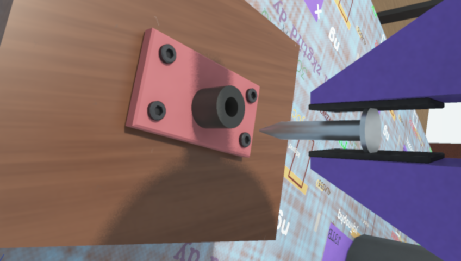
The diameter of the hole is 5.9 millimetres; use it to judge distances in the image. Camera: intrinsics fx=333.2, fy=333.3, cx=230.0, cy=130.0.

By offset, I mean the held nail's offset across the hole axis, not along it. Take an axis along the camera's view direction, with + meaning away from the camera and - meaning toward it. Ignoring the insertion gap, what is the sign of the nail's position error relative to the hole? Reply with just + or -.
-
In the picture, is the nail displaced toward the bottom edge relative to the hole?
Yes
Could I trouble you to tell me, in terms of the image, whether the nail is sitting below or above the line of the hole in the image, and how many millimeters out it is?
Below, 7 mm
